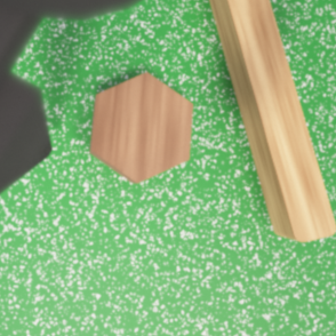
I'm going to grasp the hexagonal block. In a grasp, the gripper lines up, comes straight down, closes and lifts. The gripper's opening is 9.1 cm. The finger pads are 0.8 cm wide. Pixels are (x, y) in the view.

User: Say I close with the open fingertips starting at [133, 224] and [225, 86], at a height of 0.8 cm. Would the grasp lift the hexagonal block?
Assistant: No.
